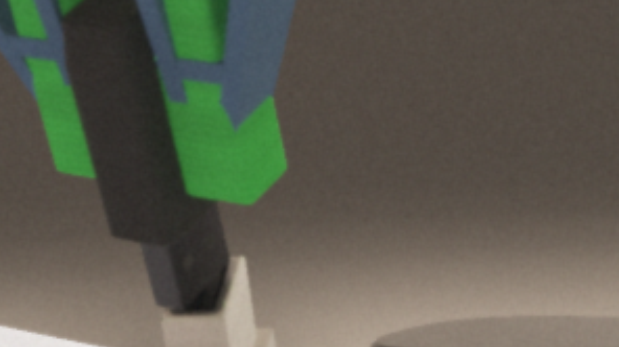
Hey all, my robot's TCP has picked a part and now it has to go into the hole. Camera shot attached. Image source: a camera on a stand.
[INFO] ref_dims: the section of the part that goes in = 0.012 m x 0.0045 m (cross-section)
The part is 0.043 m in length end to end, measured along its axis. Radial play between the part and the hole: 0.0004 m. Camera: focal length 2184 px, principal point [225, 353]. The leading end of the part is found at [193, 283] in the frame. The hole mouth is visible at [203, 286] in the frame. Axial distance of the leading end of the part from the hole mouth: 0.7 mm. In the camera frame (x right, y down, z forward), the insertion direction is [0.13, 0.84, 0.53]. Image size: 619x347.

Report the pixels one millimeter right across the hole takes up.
7.6

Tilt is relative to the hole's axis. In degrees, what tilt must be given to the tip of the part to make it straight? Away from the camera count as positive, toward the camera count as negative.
-3.3°

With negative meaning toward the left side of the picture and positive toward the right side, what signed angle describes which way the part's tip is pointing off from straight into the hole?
+3.9°

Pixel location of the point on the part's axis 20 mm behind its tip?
[162, 155]

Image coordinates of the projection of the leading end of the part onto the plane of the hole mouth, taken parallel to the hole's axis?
[194, 288]

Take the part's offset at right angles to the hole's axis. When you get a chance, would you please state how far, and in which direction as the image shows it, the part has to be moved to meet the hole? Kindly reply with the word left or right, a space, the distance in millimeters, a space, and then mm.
right 1 mm

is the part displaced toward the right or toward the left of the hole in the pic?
toward the left

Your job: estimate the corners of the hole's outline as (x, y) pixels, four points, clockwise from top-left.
[192, 262], [230, 261], [214, 311], [175, 312]

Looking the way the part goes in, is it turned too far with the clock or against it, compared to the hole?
With it

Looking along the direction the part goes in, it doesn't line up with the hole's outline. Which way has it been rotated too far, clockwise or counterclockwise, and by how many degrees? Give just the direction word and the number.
clockwise 23.7

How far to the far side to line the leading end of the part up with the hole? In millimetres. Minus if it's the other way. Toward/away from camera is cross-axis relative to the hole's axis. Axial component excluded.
0
